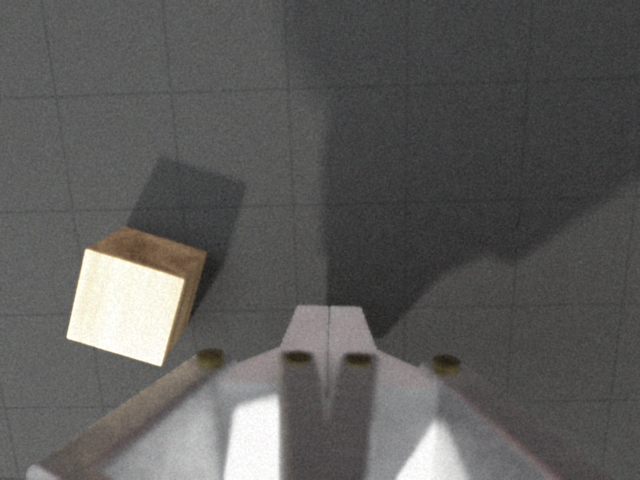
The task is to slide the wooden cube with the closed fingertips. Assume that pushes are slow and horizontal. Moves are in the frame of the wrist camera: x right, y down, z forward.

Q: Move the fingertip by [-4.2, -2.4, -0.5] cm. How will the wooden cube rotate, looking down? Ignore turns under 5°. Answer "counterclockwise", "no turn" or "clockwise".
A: counterclockwise

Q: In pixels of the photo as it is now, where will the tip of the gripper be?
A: [141, 252]

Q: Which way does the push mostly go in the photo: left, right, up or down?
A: left

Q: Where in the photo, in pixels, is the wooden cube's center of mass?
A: [141, 292]

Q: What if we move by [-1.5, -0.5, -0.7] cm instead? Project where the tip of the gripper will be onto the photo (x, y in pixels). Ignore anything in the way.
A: [261, 338]
